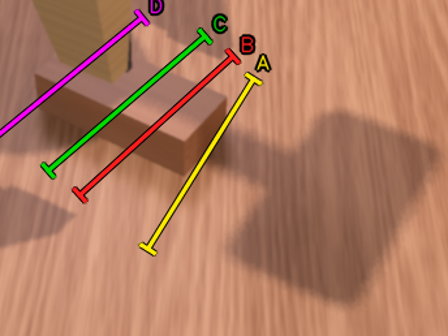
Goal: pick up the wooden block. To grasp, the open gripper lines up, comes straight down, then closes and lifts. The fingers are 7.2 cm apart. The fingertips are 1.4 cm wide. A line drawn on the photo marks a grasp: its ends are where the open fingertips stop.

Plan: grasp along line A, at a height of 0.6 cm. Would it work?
No.
